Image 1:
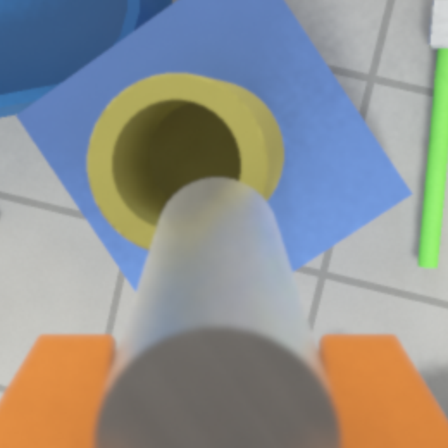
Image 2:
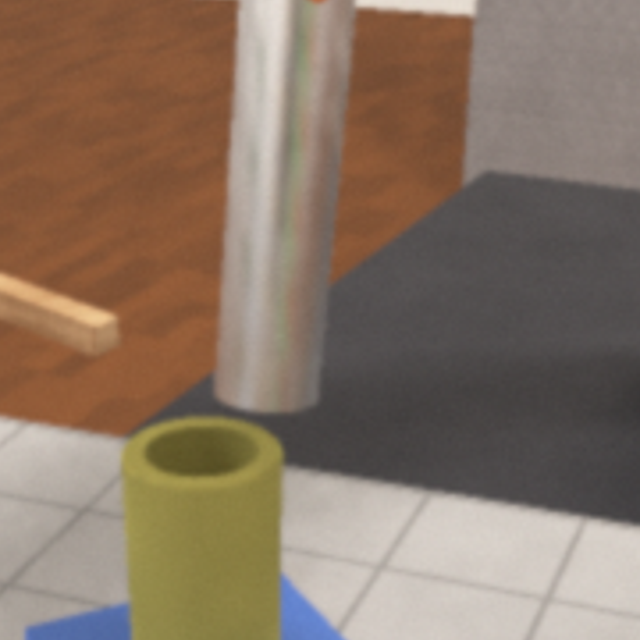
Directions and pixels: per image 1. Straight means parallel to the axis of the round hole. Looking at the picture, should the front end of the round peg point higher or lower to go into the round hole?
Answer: lower
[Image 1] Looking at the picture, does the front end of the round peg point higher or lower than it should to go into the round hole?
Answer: higher
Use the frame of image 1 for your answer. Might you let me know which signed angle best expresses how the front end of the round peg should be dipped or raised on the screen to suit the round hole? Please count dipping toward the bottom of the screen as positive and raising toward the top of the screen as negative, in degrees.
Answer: +3.6°
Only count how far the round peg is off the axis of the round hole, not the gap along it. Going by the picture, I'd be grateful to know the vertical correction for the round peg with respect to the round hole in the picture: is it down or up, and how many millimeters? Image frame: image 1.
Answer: Up, 9.3 mm
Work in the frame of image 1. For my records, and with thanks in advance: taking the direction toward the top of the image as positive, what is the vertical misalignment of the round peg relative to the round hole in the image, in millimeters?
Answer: -9.3 mm
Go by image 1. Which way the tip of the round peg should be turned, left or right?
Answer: It should be turned to the right.
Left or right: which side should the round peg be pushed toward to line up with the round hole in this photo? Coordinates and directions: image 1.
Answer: left
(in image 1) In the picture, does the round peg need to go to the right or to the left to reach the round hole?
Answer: It needs to go to the left.
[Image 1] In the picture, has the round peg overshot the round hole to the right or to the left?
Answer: It has overshot to the right.
